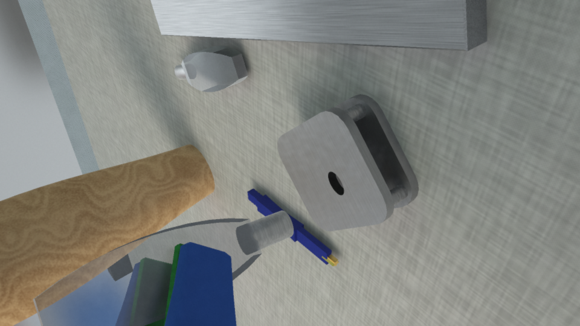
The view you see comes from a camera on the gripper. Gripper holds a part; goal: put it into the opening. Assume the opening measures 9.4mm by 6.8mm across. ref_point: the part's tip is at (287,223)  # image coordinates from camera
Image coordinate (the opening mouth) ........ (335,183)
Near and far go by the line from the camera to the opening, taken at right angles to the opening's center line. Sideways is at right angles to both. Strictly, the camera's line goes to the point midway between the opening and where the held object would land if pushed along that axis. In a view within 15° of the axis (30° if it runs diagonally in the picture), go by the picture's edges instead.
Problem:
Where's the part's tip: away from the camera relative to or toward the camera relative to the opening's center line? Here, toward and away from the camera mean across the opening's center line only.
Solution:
Toward

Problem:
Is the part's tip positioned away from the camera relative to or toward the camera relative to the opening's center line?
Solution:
Toward

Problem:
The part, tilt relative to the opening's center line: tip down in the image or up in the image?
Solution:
Down

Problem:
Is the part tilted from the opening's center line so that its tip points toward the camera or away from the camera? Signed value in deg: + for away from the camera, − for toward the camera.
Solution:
+7

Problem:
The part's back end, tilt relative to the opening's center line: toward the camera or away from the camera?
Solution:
Toward
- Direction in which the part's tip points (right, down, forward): [0.78, -0.24, 0.57]
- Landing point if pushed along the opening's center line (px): (358,178)
